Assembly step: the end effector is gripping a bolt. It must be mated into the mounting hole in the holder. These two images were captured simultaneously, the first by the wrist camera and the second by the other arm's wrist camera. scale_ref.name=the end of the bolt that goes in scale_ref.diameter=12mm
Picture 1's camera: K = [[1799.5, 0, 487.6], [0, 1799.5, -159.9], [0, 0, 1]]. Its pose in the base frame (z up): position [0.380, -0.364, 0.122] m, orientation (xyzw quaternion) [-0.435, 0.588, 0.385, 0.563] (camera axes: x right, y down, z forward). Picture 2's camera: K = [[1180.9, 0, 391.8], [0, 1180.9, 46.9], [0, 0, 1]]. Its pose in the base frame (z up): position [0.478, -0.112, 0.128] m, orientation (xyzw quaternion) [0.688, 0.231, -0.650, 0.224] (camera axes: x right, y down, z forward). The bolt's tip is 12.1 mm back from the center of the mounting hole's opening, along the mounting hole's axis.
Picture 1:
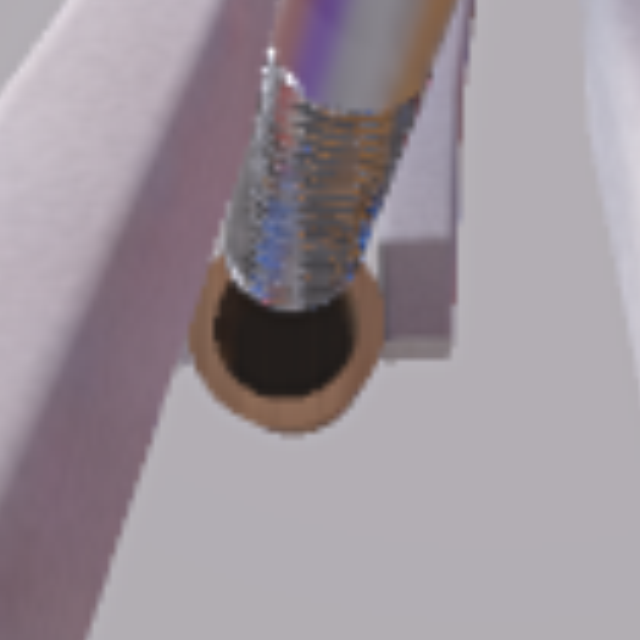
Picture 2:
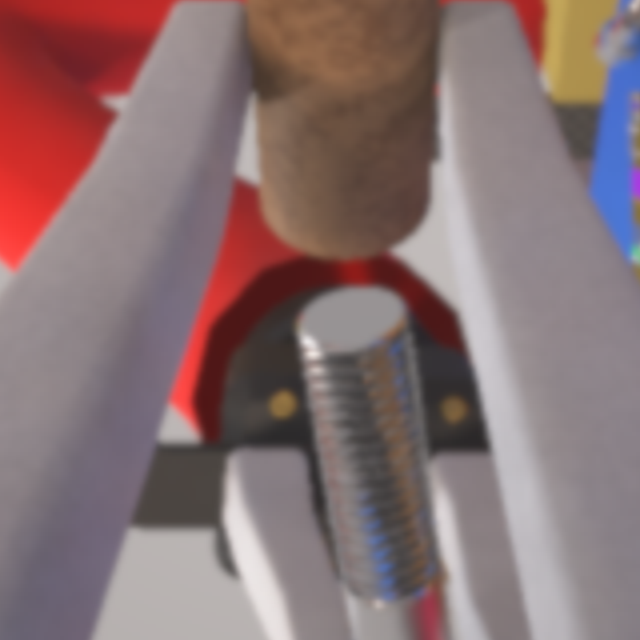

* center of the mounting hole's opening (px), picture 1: (286, 324)
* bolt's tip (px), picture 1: (292, 245)
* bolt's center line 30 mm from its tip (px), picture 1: (346, 65)
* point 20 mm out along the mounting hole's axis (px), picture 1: (283, 306)
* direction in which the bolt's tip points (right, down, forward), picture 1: [-0.21, 0.60, 0.77]
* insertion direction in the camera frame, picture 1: [-0.09, 0.32, 0.94]
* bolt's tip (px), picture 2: (351, 314)
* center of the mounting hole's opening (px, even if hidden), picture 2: (346, 195)
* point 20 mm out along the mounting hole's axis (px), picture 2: (348, 321)
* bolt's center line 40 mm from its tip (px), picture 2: (398, 610)
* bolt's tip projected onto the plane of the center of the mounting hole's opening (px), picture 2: (350, 235)
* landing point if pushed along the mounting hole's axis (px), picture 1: (293, 260)
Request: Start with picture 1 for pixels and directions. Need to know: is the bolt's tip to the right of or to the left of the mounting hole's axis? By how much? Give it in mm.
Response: 0 mm
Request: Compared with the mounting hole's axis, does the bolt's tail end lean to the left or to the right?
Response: right
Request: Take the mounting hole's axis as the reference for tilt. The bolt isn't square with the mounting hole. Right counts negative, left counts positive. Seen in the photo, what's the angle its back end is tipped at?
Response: -7°
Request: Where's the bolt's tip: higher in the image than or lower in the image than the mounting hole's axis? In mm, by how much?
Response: higher, 6 mm
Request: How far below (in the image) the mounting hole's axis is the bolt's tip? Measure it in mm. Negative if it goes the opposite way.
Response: -6
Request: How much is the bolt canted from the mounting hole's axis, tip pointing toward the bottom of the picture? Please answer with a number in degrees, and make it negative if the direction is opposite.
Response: 18
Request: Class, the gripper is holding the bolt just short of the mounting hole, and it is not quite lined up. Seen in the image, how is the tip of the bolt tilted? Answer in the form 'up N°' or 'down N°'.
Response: down 18°
